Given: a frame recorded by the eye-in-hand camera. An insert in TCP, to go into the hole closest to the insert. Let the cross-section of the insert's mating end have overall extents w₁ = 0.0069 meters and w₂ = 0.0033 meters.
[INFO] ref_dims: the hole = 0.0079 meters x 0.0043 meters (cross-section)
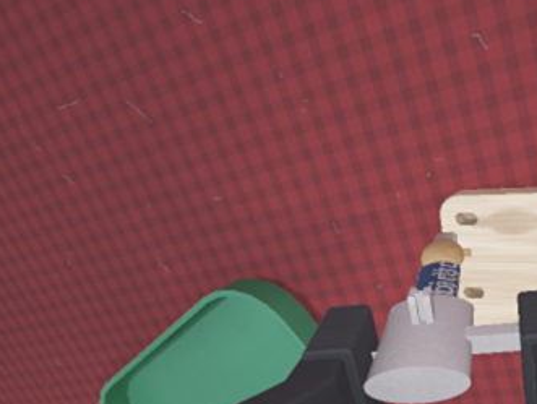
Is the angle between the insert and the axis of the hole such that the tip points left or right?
Left
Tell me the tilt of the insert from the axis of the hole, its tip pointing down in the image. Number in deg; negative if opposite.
-2
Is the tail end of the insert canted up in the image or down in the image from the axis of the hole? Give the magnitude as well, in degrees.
Down, 2 deg
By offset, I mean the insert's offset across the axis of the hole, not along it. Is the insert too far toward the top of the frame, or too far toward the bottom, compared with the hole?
Too far toward the bottom
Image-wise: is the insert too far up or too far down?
Too far down
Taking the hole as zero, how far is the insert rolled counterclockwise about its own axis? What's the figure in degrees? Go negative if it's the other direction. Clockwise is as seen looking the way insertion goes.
0
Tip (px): (447, 235)
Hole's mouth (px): (466, 218)
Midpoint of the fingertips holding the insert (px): (449, 342)
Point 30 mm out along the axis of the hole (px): (434, 248)
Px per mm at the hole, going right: 2.9
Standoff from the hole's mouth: 11.5 mm
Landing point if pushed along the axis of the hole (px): (458, 225)
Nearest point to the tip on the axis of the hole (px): (455, 229)
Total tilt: 15 deg
